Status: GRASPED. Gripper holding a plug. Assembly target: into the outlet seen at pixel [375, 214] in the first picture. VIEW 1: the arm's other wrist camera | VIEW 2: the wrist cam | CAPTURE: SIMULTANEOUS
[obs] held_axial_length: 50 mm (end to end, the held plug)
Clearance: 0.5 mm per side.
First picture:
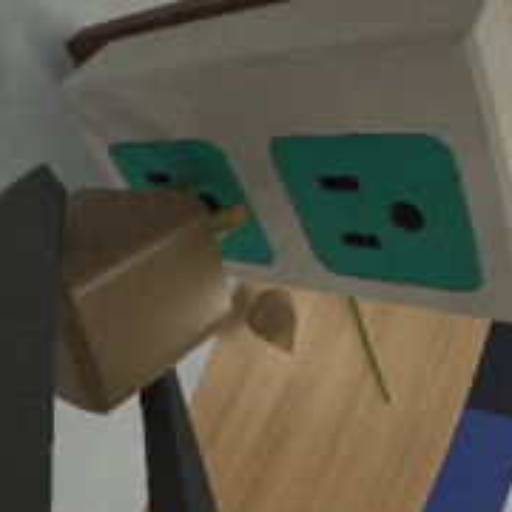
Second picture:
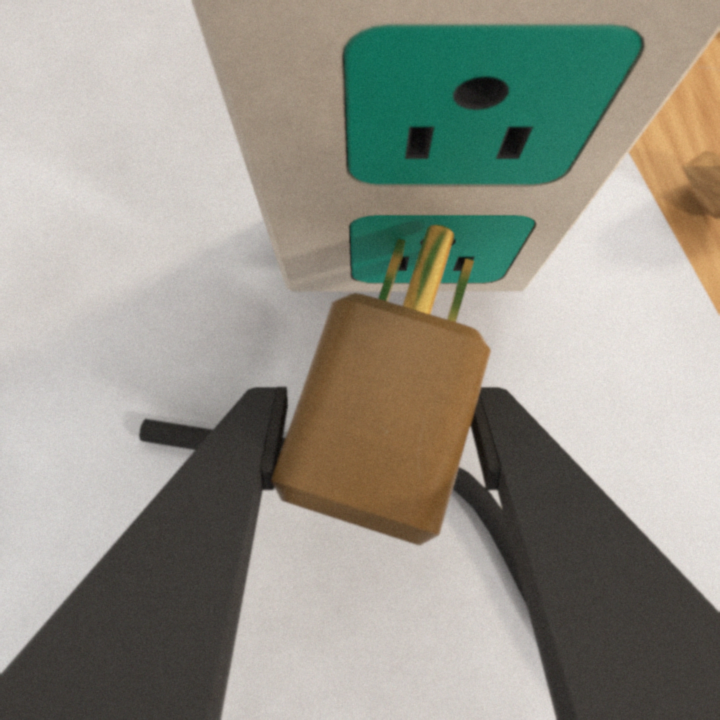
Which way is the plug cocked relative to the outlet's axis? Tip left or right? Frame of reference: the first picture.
Right

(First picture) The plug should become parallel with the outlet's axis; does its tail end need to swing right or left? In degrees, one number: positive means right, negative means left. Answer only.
13

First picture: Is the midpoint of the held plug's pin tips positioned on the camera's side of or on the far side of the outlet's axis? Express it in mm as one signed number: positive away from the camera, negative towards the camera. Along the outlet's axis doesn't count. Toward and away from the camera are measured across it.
25

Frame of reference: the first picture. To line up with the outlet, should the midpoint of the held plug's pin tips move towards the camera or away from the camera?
Towards

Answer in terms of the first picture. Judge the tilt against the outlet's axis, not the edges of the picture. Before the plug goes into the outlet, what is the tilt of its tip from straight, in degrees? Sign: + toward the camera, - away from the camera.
-12°

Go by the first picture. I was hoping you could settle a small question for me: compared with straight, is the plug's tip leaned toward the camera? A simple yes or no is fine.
No
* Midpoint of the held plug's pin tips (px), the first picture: (217, 209)
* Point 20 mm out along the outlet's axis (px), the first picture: (321, 301)
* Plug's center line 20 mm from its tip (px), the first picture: (147, 252)
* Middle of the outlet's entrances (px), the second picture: (472, 121)
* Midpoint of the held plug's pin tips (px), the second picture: (437, 243)
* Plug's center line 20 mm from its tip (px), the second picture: (404, 348)
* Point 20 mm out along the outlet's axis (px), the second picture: (478, 271)
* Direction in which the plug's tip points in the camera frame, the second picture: [0.30, -0.93, 0.21]
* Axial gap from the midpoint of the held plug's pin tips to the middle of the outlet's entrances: 2 mm
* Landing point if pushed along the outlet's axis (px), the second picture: (437, 232)
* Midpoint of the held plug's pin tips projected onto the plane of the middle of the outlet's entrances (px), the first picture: (223, 202)

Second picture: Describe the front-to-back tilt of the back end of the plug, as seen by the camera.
Leaning toward the camera

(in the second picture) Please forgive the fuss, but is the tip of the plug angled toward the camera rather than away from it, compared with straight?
No
